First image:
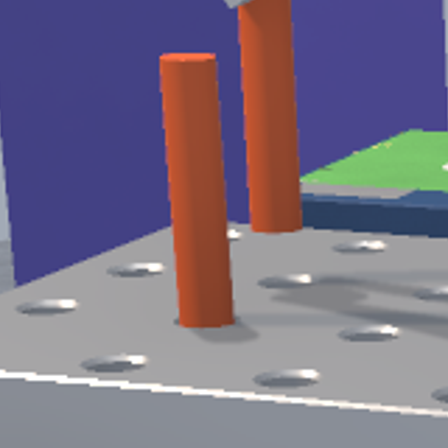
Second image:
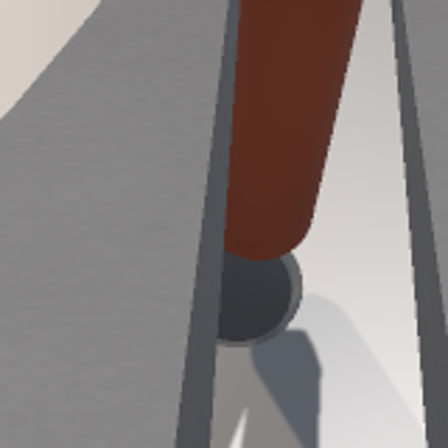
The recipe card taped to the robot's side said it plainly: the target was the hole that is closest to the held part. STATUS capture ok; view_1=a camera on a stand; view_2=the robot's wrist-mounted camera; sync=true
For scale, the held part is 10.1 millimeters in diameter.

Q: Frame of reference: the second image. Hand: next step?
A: Tilt the held part's rear end 3 degrees left, pivoting on its leading end. Move the held part 1.3 mm left and 3.0 mm to the near side. Then guide it straight in.
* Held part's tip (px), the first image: (276, 229)
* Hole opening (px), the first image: (288, 282)
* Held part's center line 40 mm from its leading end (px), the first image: (265, 24)
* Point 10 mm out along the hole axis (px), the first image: (285, 232)
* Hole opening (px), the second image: (237, 285)
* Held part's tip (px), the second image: (257, 209)
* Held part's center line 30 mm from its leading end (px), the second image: (290, 35)
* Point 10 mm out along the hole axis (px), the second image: (240, 239)
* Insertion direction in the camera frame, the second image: [-0.08, 0.59, 0.81]
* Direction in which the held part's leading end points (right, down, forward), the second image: [-0.13, 0.60, 0.79]
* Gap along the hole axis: 10.1 mm
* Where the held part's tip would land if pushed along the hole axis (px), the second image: (253, 257)
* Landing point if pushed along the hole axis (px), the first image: (280, 279)
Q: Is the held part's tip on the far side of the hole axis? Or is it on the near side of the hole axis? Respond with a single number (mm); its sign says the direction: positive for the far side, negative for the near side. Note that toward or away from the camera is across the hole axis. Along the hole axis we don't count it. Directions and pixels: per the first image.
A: 2.8
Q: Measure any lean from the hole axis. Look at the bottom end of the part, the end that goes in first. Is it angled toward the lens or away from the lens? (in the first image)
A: toward
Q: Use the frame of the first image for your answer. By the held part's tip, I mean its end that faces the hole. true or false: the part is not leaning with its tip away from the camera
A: true
